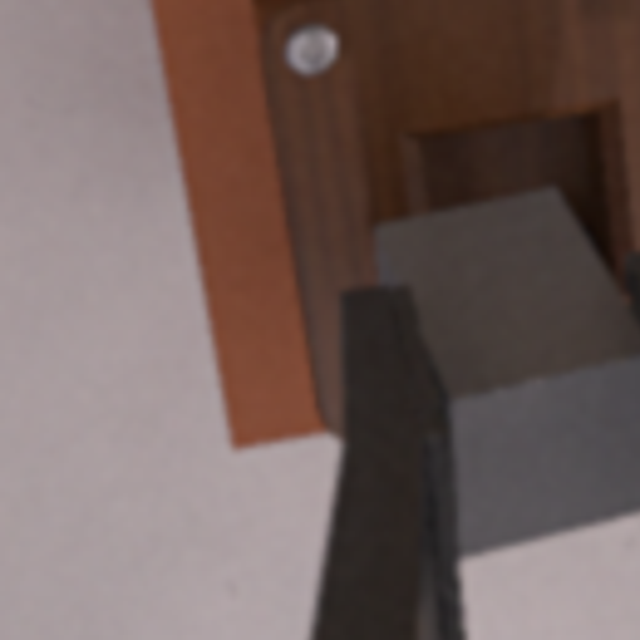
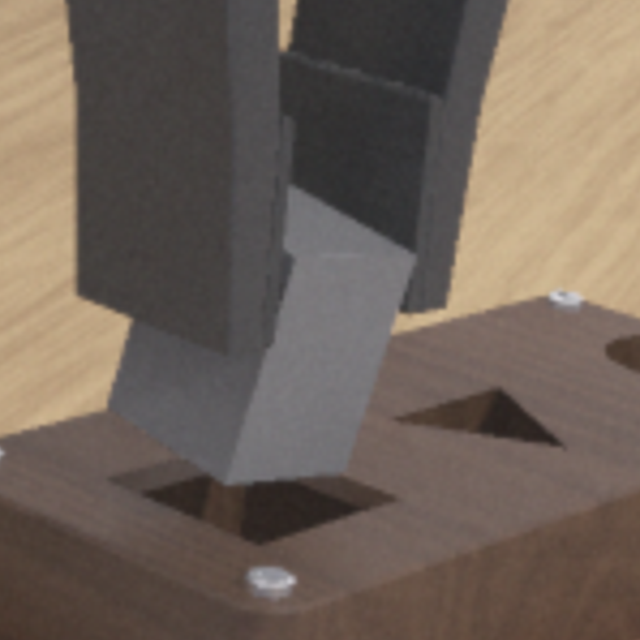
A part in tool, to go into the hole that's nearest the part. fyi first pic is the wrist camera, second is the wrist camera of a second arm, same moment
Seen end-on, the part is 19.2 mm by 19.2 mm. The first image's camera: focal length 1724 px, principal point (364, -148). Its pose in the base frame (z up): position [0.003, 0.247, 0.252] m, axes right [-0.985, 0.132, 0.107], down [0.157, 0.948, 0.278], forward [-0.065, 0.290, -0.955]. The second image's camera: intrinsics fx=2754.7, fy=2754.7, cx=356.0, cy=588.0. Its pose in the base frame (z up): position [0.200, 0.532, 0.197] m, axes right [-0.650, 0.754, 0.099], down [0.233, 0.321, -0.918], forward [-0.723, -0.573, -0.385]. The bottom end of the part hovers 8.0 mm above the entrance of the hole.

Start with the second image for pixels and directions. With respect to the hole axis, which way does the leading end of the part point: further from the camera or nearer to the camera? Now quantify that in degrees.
0°

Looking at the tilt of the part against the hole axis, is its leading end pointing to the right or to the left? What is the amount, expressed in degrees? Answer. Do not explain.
Left, 12°

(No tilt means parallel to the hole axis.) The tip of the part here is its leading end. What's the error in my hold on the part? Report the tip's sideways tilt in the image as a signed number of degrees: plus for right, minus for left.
-12°

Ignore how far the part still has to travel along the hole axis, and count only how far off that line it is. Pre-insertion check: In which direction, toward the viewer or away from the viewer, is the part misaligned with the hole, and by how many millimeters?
Toward the viewer, 6.8 mm

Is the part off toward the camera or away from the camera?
toward the camera
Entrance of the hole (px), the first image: (522, 216)
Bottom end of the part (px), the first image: (469, 281)
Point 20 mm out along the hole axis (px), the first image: (561, 314)
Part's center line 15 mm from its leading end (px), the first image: (516, 377)
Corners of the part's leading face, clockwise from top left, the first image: (374, 225), (554, 186), (558, 333), (386, 373)
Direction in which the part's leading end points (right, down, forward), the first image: [-0.25, -0.40, 0.88]
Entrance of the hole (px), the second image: (253, 489)
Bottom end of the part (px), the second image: (226, 439)
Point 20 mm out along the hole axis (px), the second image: (268, 320)
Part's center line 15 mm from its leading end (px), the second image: (265, 314)
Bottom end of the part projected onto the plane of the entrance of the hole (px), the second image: (220, 508)
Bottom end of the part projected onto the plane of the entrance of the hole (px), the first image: (457, 243)
